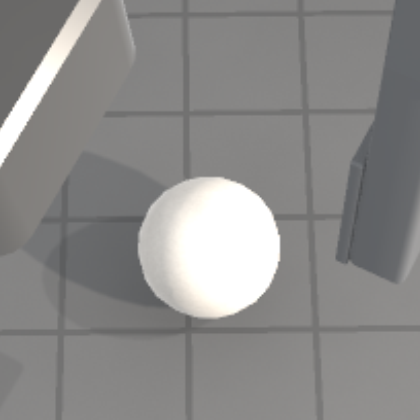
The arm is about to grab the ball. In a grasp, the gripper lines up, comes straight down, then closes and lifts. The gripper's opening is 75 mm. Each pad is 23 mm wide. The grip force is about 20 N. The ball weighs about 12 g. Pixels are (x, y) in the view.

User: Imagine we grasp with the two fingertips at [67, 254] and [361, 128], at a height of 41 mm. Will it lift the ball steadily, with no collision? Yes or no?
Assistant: No
